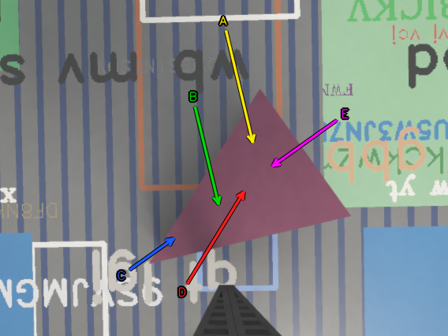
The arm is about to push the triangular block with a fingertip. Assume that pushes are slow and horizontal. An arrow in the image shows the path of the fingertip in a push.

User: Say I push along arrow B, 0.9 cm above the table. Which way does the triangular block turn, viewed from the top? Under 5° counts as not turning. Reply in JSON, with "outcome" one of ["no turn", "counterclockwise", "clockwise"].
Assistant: {"outcome": "counterclockwise"}
